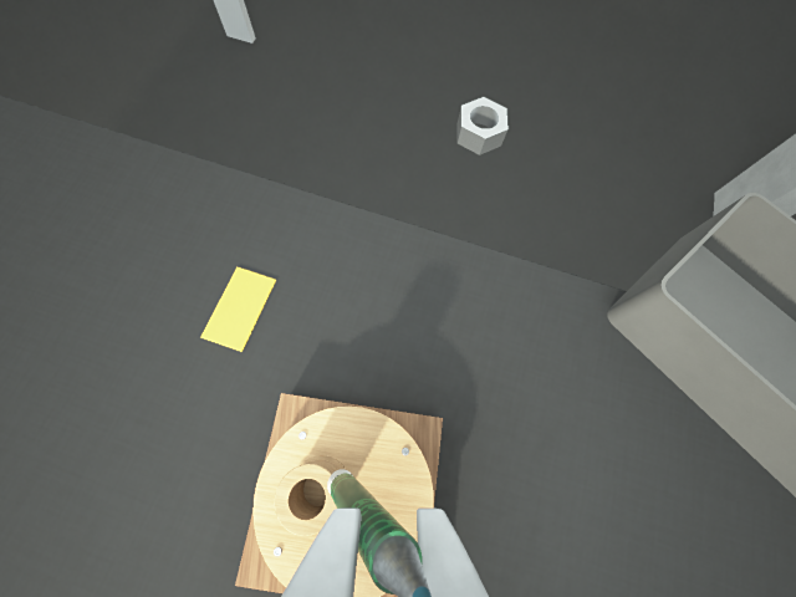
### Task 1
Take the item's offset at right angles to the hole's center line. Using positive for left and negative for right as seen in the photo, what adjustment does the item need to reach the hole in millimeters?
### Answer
+17 mm
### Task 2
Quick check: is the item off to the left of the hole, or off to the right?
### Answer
It's off to the right.
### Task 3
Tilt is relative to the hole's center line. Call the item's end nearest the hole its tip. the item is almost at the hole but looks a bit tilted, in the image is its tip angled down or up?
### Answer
its tip is angled up.
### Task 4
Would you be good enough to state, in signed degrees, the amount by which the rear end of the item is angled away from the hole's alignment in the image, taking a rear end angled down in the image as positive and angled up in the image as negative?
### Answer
+4°
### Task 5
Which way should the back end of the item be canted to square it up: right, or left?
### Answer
It should be canted left.
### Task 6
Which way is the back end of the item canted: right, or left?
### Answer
It's canted right.
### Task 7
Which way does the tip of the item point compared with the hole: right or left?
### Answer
Left
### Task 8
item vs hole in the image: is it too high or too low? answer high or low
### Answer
high
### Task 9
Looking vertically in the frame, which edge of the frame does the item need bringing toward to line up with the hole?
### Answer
The bottom edge
